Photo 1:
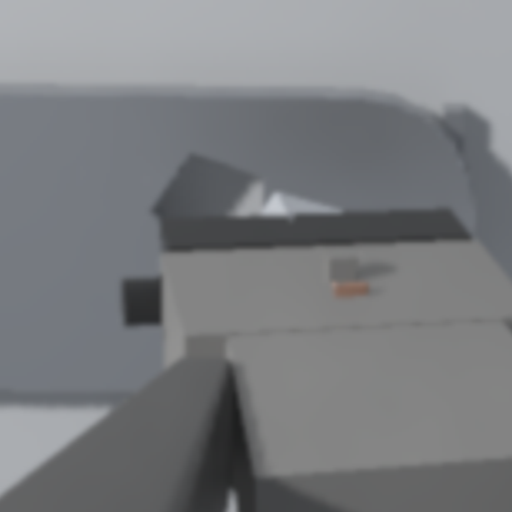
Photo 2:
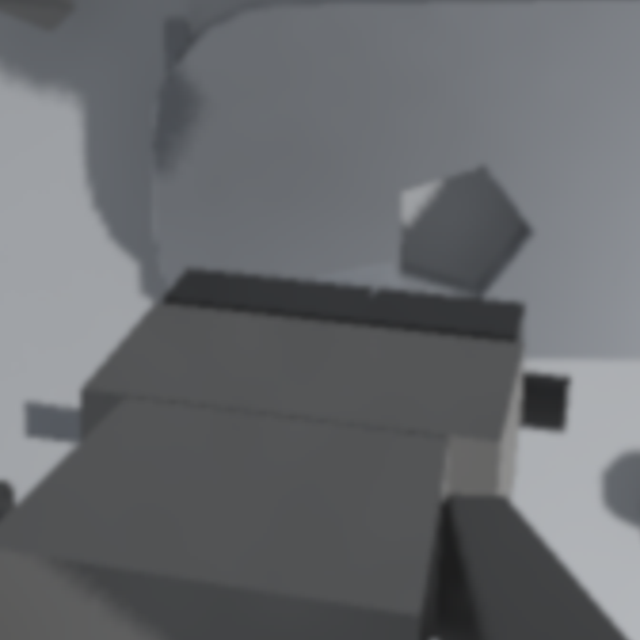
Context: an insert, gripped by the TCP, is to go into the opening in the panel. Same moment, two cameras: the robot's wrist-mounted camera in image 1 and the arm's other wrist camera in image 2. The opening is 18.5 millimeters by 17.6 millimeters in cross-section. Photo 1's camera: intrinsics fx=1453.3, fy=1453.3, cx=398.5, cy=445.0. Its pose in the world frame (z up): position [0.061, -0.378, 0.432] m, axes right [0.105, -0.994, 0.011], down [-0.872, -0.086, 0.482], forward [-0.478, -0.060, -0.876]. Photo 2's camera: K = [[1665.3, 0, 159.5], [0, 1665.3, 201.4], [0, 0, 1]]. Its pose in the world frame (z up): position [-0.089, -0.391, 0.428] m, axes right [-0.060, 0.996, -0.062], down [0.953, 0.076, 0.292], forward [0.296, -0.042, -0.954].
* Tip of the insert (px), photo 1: (294, 248)
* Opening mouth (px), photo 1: (213, 212)
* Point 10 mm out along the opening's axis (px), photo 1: (206, 234)
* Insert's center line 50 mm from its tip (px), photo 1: (371, 404)
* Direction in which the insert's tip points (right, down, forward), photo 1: [-0.24, -0.47, 0.85]
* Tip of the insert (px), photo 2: (363, 325)
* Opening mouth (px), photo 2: (459, 232)
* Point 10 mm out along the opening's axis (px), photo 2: (467, 256)
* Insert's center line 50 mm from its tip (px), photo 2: (272, 508)
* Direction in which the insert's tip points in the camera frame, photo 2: [0.29, -0.28, 0.91]
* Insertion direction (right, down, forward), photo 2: [0.06, -0.29, 0.95]
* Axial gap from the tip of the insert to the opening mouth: 25.0 mm
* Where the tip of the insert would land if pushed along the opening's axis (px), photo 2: (353, 259)
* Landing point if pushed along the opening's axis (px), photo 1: (302, 191)
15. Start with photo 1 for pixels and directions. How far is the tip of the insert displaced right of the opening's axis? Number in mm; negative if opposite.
13.1
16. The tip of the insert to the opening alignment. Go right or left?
Left
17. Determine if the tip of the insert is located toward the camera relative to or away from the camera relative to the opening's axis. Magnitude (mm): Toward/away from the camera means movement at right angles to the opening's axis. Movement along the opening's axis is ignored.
Toward, 7.0 mm
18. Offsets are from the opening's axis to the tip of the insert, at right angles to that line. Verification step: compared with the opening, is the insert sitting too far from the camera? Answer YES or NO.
NO
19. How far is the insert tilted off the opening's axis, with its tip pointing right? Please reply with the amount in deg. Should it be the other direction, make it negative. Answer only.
-13
